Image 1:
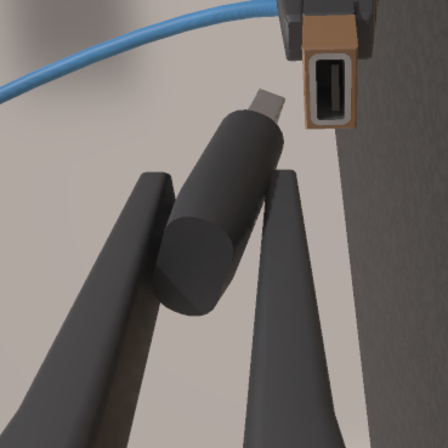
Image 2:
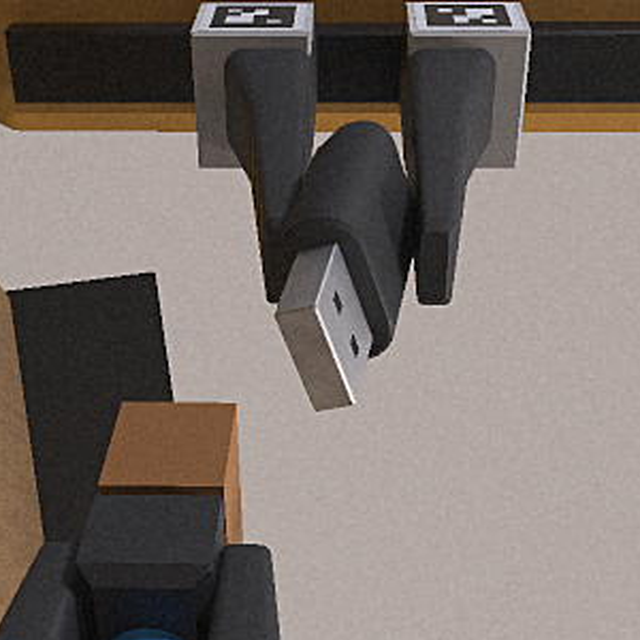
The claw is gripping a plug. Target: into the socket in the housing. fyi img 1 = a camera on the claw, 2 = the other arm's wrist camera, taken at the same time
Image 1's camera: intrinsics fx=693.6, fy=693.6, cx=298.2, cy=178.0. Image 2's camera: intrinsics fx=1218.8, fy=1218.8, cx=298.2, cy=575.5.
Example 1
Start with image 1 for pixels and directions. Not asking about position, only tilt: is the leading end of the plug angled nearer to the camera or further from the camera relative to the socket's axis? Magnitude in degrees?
Further, 6°
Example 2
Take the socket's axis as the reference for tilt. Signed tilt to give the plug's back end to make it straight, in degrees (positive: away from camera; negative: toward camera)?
+6°
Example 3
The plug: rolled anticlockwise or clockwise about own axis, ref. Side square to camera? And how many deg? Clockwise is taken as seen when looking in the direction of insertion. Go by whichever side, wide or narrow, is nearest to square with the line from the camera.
Anticlockwise, 7°
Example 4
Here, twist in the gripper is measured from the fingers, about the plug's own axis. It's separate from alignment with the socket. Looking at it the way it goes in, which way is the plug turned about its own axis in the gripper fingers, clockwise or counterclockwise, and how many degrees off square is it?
20° clockwise
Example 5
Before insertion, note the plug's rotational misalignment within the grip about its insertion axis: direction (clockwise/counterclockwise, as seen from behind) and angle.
Clockwise, 20°
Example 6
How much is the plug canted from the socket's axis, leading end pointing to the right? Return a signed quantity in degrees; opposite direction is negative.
9
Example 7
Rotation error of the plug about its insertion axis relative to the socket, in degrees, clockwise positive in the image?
+19
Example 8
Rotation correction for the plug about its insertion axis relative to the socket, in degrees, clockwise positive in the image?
-19
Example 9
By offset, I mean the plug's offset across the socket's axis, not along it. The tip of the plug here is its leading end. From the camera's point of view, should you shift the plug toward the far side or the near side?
The far side
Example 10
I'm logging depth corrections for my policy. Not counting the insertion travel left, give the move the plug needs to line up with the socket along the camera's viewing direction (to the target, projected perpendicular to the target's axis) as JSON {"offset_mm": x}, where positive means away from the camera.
{"offset_mm": 2.8}
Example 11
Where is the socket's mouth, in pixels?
[330, 90]
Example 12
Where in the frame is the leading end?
[262, 124]
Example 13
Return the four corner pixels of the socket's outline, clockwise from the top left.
[315, 59], [344, 58], [344, 119], [316, 120]
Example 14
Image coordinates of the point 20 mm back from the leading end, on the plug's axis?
[230, 189]
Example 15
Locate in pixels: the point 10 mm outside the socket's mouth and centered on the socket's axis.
[331, 120]
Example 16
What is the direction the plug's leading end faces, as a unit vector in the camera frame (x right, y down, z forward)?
[0.18, -0.51, 0.84]
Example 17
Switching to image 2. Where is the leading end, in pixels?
[315, 361]
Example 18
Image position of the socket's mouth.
[186, 483]
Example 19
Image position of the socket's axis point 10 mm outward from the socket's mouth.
[198, 425]
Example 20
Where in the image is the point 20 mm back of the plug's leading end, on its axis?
[348, 256]
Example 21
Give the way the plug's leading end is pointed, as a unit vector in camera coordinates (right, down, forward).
[-0.19, 0.70, -0.69]
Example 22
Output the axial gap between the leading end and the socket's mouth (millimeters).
16.1 mm
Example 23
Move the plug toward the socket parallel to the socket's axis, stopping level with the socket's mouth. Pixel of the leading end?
[310, 450]
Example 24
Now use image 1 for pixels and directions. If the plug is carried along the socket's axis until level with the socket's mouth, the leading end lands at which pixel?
[267, 74]
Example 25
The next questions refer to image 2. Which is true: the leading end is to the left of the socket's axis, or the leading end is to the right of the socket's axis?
Right
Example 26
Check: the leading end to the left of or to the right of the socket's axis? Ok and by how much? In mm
Right, 10.5 mm
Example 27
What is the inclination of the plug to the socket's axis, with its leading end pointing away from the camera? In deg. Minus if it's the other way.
8
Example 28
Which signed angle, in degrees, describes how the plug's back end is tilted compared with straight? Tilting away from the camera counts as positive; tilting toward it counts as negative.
-8°
